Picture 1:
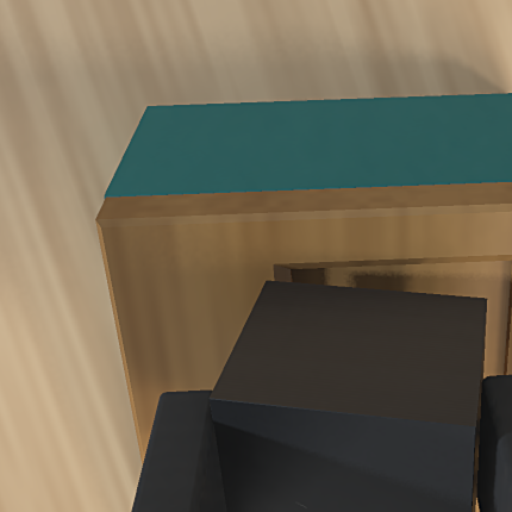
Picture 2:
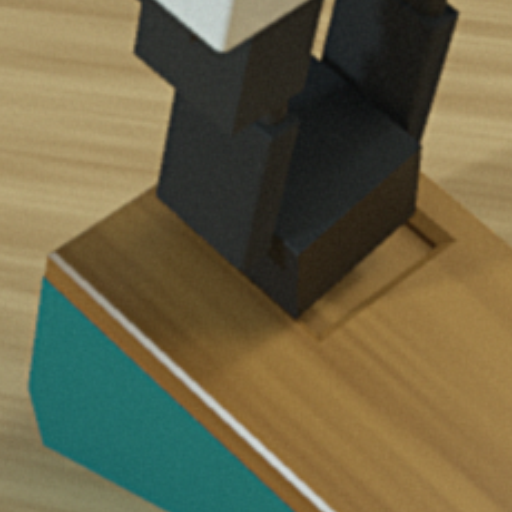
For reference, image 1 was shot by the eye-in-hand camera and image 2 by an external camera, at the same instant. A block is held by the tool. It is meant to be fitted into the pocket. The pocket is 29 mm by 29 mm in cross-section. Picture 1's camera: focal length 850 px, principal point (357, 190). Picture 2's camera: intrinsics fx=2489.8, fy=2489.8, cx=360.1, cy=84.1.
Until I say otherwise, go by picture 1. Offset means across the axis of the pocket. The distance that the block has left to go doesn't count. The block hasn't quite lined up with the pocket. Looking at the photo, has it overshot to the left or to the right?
It has overshot to the left.
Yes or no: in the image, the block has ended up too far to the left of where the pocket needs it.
Yes
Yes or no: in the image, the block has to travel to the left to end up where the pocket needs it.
No
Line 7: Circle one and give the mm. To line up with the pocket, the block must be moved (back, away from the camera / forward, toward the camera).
Back, away from the camera, 2.3 mm
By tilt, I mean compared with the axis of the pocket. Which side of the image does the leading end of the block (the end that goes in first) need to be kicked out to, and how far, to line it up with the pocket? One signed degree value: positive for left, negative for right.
13°
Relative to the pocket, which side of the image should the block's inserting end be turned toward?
Left
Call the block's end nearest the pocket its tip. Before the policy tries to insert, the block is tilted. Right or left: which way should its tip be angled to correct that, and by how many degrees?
Left, 13 degrees
